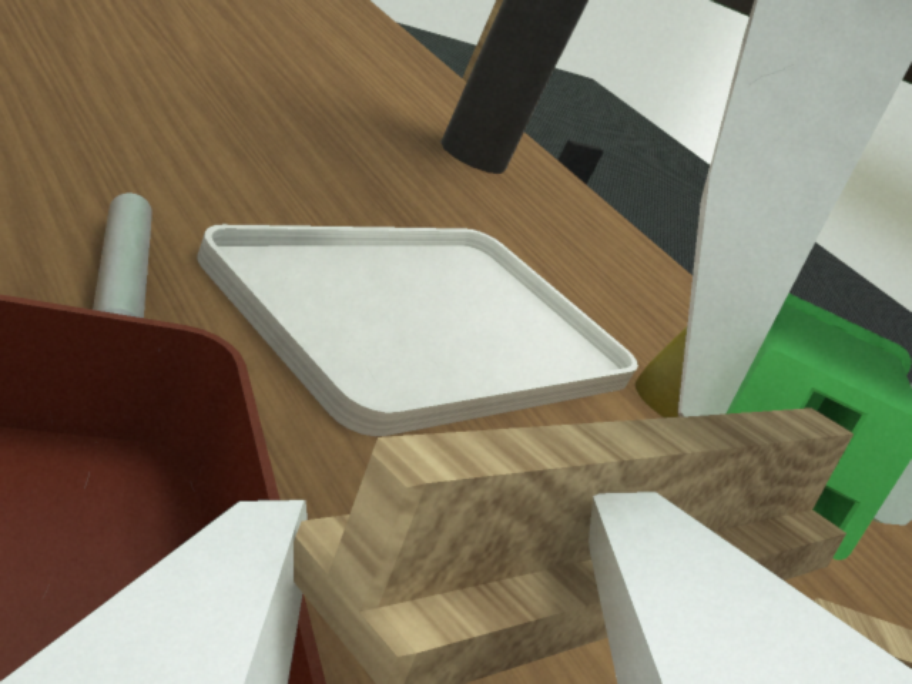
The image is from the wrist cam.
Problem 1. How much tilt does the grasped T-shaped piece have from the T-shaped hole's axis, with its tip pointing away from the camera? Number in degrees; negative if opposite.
15
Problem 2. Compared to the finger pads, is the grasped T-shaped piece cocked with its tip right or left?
Right
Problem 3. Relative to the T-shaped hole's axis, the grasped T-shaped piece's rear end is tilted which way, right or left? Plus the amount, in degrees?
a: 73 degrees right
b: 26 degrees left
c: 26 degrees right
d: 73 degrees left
b
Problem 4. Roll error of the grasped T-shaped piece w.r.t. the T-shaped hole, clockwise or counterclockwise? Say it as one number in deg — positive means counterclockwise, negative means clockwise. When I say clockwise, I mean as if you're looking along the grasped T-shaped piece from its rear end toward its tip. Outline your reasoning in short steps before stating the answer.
Across its tip, its midline runs from (780, 522) to (832, 426)
Matched to the T-shaped hole, that would run from (778, 520) to (834, 427)
So it's rolled about 2° counterclockwise
So: 2
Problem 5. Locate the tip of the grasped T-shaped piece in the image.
(805, 475)
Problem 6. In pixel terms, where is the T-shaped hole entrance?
(806, 456)
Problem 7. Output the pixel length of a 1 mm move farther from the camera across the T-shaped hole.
6.9
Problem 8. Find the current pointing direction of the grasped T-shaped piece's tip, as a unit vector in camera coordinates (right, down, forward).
[0.71, 0.02, 0.70]
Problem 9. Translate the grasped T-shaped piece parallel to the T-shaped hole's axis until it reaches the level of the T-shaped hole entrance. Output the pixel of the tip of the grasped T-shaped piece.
(805, 458)
